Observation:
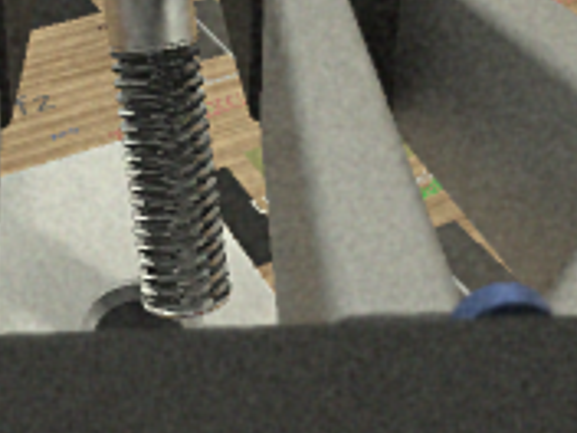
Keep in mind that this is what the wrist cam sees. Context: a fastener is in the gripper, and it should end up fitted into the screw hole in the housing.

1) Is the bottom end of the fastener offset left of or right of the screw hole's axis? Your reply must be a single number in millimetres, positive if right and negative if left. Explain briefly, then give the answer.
Leading end at (187, 298), screw hole at (138, 328)
Gap along the axis ≈ 8.9 mm
Pushed straight in, it lands at (188, 336)
Its miss has a component of 50.2 px right
Scale that way ≈ 5.6 px/mm
Offset = 50.2 / 5.6 = 9.0 mm
Answer: 9.0
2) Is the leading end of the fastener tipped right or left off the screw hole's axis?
Right
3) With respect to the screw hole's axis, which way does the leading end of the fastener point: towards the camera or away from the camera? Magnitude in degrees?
21° towards
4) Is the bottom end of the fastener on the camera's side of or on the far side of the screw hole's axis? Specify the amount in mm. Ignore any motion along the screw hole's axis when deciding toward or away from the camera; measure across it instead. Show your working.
Leading end at (187, 298), screw hole at (138, 328)
Gap along the axis ≈ 8.9 mm
Pushed straight in, it lands at (188, 336)
Its miss has a component of 10.6 px towards the camera
Scale that way ≈ 4.61 px/mm
Offset = 10.6 / 4.61 = 2.3 mm
Answer: 2.3 mm to the camera's side
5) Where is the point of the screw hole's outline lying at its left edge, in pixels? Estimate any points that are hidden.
(91, 331)
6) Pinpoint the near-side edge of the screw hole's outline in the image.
(139, 368)
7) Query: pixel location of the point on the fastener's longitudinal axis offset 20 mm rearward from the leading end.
(172, 184)
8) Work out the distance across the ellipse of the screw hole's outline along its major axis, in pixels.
94
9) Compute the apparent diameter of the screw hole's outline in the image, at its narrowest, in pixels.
76
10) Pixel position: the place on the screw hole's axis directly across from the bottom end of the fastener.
(135, 291)
